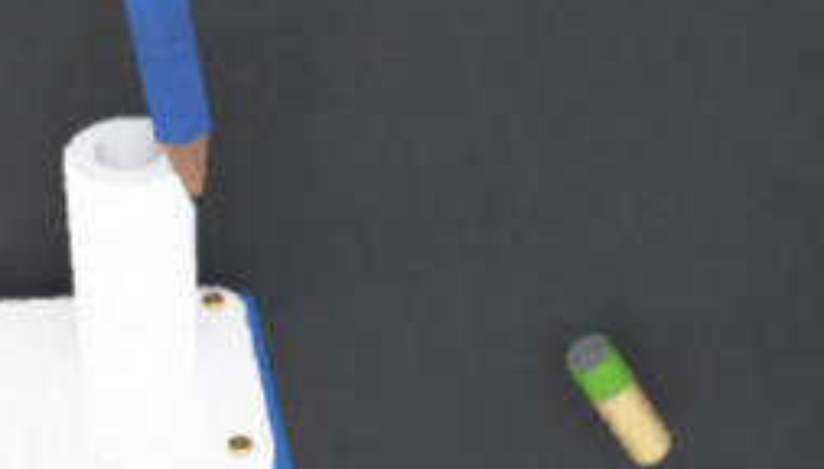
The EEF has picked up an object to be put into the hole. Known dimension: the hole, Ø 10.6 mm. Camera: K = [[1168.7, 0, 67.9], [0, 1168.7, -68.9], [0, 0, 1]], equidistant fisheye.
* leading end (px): (197, 209)
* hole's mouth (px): (128, 151)
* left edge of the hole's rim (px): (94, 152)
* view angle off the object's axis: 49.1 degrees
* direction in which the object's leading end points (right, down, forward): [0.21, 0.87, 0.44]
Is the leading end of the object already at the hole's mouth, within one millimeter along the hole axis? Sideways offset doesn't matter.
yes
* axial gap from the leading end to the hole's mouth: 0.2 mm
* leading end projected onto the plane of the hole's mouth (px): (197, 210)
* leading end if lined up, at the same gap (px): (128, 150)
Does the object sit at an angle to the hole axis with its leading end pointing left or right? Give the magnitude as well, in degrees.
7.9 degrees right
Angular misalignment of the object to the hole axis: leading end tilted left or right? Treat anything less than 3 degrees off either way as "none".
right
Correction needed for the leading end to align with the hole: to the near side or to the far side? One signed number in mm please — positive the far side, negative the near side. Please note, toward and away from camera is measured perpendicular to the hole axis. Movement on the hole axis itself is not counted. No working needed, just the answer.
15.8
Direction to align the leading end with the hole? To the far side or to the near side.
far side
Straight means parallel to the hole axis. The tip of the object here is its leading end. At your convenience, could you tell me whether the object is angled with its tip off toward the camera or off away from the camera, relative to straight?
Away
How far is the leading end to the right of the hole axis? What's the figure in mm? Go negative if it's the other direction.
9.8
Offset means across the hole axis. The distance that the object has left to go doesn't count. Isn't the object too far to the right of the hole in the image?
Yes
